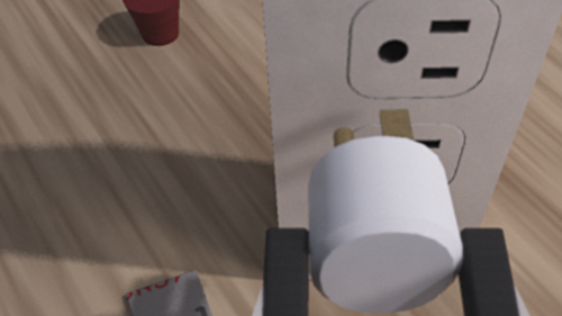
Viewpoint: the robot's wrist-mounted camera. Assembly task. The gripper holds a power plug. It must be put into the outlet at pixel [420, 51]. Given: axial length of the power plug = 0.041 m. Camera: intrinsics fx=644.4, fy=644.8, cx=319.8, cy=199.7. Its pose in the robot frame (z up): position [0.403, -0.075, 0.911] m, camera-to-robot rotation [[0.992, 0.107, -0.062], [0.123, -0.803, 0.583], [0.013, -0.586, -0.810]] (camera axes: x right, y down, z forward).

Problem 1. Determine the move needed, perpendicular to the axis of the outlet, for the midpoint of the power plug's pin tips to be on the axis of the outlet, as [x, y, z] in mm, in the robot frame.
[10.0, 1.7, 18.8]

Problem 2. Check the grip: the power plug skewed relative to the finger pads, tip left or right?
left

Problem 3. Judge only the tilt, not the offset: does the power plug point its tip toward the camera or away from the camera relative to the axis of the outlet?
away

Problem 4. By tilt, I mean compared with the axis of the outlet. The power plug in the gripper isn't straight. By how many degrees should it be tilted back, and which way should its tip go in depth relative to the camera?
8°, tip toward the camera

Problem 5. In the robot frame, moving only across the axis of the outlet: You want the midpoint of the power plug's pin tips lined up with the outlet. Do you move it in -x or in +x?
+x

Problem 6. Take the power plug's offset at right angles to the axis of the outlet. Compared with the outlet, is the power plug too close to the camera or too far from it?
Too far

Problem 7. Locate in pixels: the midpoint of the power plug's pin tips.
(369, 133)

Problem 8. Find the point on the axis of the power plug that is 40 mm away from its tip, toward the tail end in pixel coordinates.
(386, 273)

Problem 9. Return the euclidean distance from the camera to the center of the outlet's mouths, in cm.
14.2 cm

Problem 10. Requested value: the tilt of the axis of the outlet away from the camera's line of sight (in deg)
42 degrees

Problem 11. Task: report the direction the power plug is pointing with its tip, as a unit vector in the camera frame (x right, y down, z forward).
[-0.03, -0.73, 0.69]

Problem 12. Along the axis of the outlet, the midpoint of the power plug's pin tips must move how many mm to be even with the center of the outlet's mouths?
6.2 mm

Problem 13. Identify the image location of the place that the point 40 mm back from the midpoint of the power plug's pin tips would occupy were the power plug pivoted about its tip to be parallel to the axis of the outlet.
(387, 288)

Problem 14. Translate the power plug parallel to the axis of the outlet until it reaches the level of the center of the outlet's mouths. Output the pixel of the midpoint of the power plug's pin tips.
(366, 113)
